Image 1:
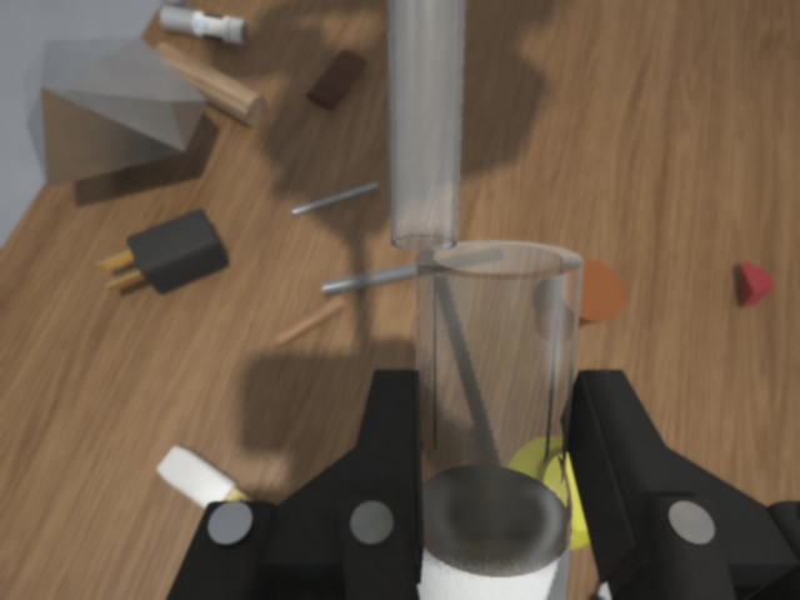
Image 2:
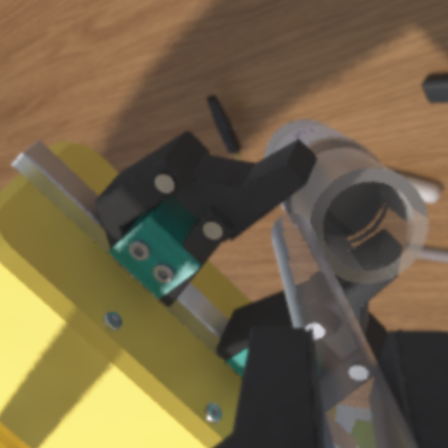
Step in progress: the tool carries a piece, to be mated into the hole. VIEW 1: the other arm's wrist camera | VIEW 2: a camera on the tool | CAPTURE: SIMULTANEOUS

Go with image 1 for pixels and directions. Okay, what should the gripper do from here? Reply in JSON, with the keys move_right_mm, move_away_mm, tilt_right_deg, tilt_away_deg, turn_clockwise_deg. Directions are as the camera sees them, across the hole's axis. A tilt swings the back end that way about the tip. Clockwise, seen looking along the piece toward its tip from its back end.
{"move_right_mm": 9.1, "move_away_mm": 12.1, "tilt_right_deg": -1, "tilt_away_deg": 2, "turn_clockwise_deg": 0}

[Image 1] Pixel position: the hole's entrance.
(496,257)

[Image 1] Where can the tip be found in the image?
(424,242)

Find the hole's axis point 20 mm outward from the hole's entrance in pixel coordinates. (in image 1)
(502,102)

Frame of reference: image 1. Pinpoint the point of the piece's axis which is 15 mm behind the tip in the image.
(425,104)

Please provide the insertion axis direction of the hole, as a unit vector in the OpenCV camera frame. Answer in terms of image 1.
[0.02, 0.95, 0.31]

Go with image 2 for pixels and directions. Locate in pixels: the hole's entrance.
(368,226)

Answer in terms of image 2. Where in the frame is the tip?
(291,233)

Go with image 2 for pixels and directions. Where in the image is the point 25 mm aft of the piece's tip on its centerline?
(307,276)

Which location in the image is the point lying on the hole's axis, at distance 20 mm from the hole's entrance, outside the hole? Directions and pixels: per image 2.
(393,252)

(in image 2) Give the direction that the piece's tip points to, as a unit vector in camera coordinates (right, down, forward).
[0.02, -0.27, 0.96]

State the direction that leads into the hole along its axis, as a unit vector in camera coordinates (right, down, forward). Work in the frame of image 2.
[0.01, -0.24, 0.97]

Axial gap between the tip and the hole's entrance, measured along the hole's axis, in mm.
5 mm

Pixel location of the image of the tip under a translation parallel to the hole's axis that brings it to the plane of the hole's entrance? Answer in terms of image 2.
(289,228)

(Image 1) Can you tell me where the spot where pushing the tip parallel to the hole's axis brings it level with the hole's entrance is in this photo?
(424,280)
